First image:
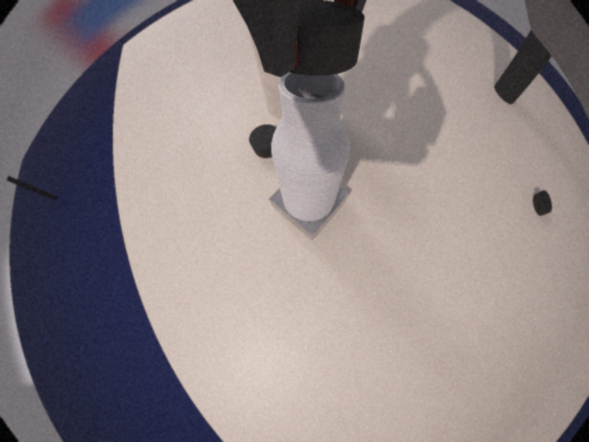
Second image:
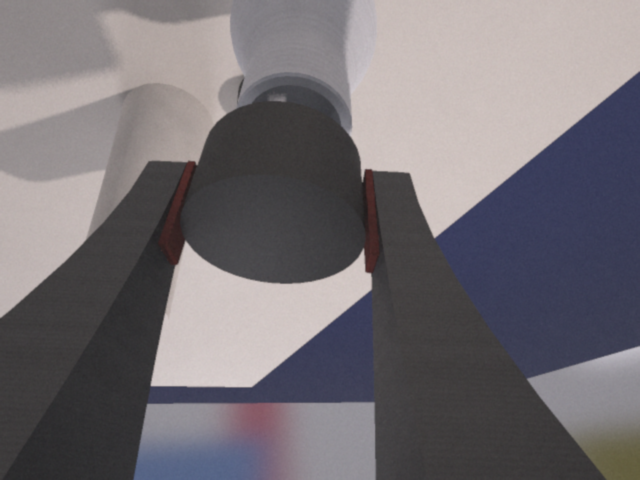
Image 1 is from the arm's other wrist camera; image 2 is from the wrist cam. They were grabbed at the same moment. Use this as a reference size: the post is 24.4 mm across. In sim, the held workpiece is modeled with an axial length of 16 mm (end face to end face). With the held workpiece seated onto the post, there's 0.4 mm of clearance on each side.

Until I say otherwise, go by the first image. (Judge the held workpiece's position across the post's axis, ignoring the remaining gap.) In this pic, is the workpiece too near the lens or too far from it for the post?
Too far

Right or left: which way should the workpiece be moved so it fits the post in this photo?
left

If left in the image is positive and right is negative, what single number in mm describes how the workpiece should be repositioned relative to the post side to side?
+1 mm
